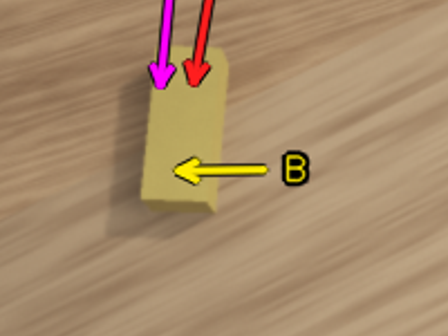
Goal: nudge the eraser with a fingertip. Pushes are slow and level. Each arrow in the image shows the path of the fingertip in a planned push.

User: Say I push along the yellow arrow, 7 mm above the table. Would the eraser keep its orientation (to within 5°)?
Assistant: No.
